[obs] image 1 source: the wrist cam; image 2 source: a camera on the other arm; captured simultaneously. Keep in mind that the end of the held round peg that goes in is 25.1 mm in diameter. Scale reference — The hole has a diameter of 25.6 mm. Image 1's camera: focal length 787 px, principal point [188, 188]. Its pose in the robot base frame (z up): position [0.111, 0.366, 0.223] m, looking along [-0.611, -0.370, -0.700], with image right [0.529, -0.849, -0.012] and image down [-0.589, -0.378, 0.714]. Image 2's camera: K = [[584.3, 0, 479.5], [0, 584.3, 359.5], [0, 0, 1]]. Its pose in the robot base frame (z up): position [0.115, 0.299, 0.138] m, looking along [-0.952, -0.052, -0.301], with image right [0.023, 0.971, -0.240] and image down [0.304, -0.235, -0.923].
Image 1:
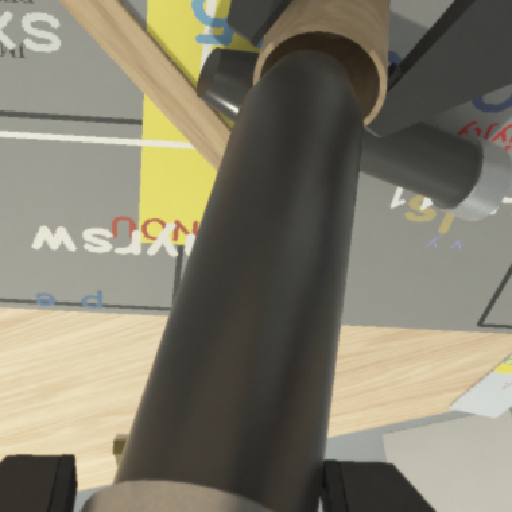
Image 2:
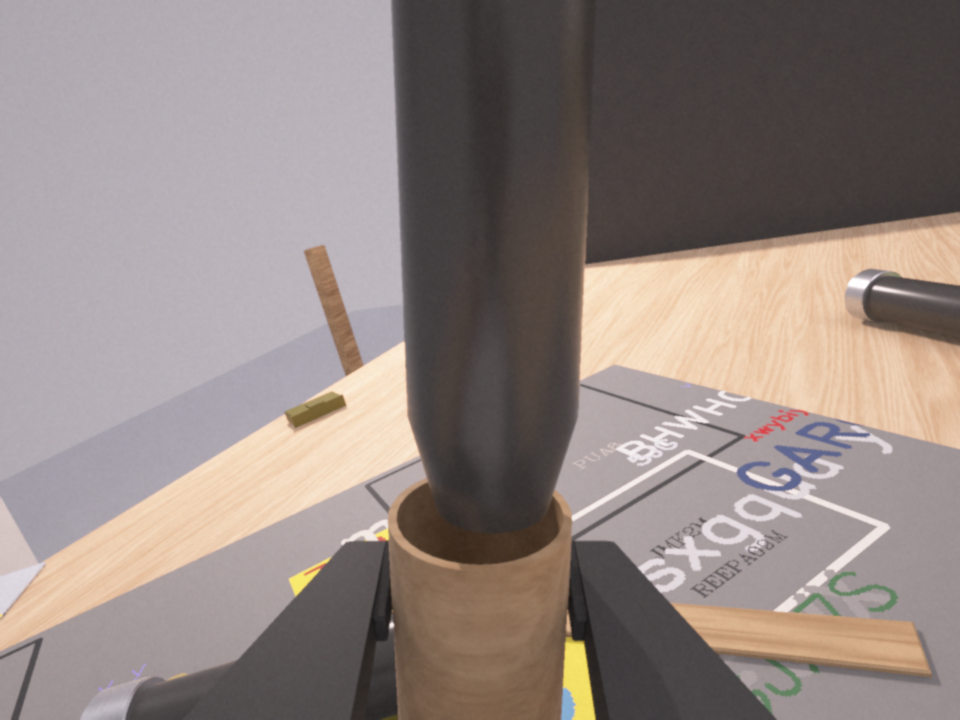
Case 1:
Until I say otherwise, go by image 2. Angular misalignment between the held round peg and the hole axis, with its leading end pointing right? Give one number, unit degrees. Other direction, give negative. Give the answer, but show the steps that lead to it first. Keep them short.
Leading end at [492, 502]
50 mm back along its center line: [492, 161]
If it were straight, that would be at [494, 160]
The difference has a component of 1.6 px left
At about 7.68 px/mm, that's 1.6 / 7.68 = 0.2 mm
Its back end leans asin(0.2 / 50) = 0° that way
Answer: 0
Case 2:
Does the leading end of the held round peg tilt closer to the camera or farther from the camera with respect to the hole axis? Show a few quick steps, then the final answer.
If it were straight, the held round peg would be seen about 59° from end-on
It's seen about 61° from end-on
Its back end leans 61 - 59 = 2° farther from the camera, so its leading end points closer to the camera
Answer: Closer
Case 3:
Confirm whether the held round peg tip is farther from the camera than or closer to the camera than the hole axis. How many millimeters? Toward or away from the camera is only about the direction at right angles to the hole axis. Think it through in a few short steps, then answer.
Image 2: leading end at [492, 502], hole at [479, 512]
Image 1: leading end at [309, 85], hole at [318, 85]
Let g be the gap along the axis, d the offset away from image 2's camera, and s the offset to the right in image 2
s ≈ 1.9 mm
In image 2 it looks 1.4 mm out along the axis: 0.85 g + 0.53 d - 0.01 s = 1.4
In image 1 it looks -2.0 mm across the axis (right is positive): -0.53 d - 0.85 s = -2.0
Solving: g = 1.2 mm, d = 0.7 mm
Answer: Farther, 0.7 mm
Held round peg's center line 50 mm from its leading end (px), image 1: [272, 246]
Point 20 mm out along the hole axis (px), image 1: [309, 137]
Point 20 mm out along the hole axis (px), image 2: [479, 390]
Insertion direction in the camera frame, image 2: [0.00, 0.95, 0.30]
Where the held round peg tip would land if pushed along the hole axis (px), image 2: [492, 509]
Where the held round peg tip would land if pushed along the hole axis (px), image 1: [309, 82]
